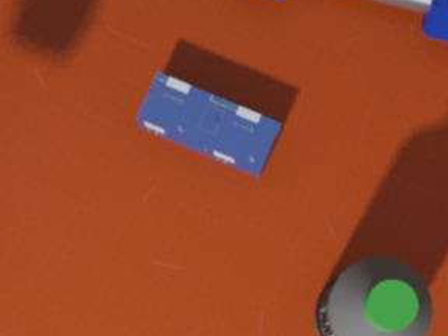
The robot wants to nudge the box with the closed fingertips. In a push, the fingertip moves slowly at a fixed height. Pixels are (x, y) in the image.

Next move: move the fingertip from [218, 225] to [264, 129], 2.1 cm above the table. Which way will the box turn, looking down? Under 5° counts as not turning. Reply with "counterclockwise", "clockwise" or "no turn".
counterclockwise
